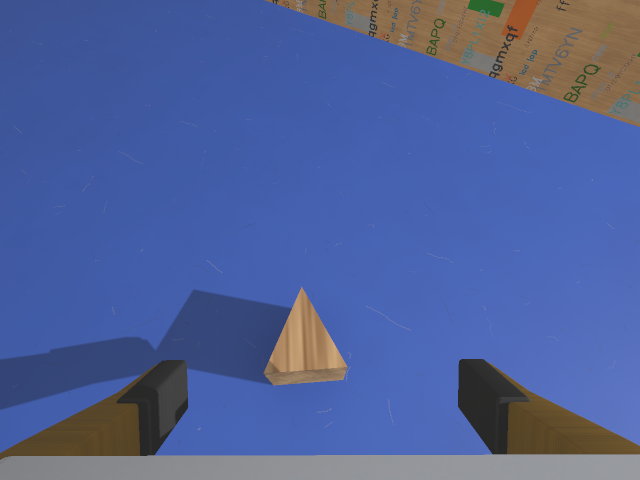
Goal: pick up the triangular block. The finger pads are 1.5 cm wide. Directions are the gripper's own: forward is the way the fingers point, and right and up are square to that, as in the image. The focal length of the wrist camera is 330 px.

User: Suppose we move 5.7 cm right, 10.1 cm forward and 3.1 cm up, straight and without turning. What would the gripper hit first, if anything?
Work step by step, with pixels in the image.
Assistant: Path of the gripper's tip: (322, 384) to (410, 258)
Height above the table: 7.9 cm to 1.5 cm
After 6.9 cm, a finger hits the triangular block at (291, 310).
Answer: The triangular block

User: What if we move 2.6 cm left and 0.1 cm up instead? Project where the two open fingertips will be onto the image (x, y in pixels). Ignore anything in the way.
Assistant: (112, 380) and (381, 379)

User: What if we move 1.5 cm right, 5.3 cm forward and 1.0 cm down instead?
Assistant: (261, 352) and (444, 351)
